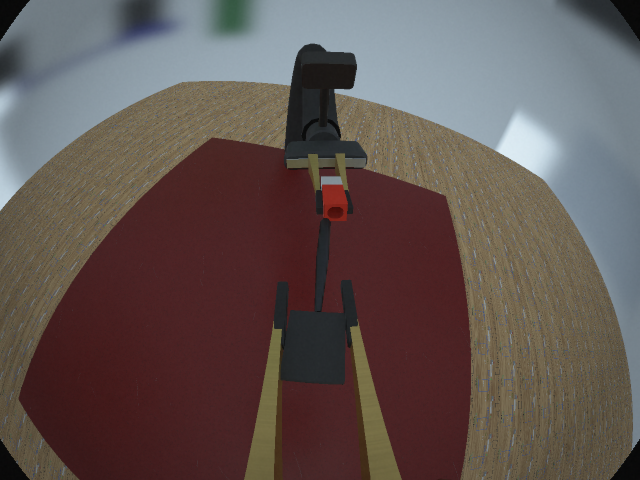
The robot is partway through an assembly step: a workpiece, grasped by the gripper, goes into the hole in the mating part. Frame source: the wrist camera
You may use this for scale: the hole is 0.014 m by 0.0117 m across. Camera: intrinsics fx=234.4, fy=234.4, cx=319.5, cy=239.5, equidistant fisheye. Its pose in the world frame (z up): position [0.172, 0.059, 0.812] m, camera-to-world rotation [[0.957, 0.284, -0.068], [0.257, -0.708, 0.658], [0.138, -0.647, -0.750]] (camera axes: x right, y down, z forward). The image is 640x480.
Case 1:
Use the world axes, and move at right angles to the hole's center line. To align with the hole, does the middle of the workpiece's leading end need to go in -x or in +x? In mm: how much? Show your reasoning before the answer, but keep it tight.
Move right ≈ 8.9 mm, along [0.91, 0.31, 0.27]
Move away from the camera ≈ -0.3 mm, along [0.31, -0.08, -0.95]
x: 8.9 × 0.91 + -0.3 × 0.31 = 8.0 mm
Answer: +x, 8.0 mm

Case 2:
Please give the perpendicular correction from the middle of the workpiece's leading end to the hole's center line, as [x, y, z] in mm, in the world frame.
[8.0, 2.8, 2.6]

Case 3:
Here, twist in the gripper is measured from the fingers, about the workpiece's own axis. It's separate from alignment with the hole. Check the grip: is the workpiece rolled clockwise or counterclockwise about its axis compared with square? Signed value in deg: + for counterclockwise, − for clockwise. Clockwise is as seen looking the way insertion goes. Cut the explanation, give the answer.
0

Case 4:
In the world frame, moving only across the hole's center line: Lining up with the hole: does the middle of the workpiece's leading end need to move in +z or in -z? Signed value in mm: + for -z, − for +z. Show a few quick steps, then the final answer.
Move right ≈ 8.9 mm, along [0.91, 0.31, 0.27]
Move away from the camera ≈ -0.3 mm, along [0.31, -0.08, -0.95]
z: 8.9 × 0.27 + -0.3 × -0.95 = 2.7 mm
Answer: -2.7

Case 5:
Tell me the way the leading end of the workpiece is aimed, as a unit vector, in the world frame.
[-0.17, 0.97, -0.15]

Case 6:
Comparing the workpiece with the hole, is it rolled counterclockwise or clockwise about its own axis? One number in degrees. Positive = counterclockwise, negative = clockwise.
0

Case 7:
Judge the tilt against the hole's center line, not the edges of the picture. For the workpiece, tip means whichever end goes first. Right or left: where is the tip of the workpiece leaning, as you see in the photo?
right

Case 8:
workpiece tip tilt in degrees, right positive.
6

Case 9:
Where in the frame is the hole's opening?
[335, 212]

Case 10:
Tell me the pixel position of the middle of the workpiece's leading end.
[325, 219]

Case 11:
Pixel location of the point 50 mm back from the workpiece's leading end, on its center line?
[322, 263]

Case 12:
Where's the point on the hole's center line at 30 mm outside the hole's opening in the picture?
[339, 234]

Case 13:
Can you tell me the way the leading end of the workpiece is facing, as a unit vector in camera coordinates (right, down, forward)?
[0.07, -0.64, 0.77]

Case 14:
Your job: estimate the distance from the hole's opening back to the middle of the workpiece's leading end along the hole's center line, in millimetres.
8.2 mm

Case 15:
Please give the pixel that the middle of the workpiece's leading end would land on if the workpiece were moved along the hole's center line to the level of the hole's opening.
[325, 214]
